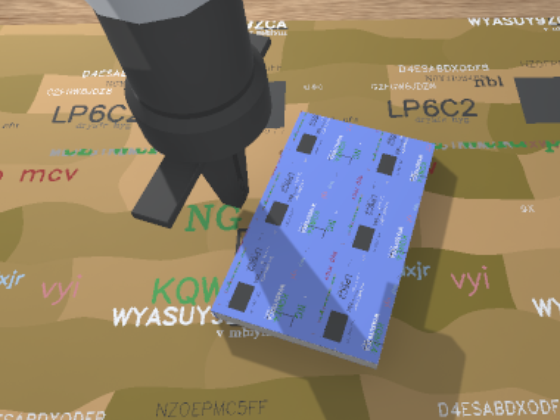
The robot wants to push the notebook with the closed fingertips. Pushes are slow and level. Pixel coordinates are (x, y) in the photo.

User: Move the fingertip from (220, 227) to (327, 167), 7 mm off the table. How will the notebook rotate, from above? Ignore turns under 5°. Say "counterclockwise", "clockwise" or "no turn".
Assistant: clockwise
